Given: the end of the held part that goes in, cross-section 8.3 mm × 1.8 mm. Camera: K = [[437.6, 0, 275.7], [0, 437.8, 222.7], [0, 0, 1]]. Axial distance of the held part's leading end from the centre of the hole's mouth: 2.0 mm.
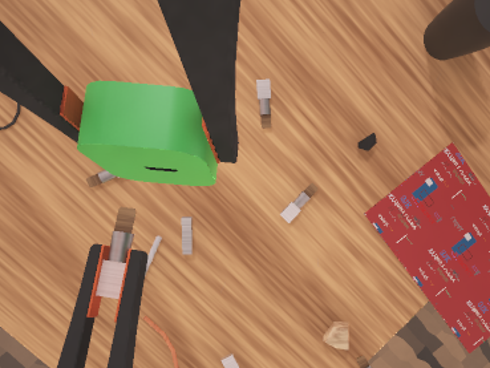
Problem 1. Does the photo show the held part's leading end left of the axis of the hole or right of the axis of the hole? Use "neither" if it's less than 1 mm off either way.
Left
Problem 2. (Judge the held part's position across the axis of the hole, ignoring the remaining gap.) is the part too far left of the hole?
yes
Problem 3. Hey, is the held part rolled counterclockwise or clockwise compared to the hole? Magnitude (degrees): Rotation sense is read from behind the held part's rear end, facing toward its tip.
Hard to tell from this view: probably between 3° counterclockwise and 34° counterclockwise. I'd look again from closer, or from another side.
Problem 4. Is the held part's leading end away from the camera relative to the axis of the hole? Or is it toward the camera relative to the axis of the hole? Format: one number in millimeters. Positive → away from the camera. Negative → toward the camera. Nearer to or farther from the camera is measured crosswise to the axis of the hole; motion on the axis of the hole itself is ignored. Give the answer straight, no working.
72
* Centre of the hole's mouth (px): [161, 169]
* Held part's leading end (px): [128, 207]
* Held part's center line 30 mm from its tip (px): [114, 277]
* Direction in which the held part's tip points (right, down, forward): [0.15, -0.98, 0.14]
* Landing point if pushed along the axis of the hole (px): [129, 203]
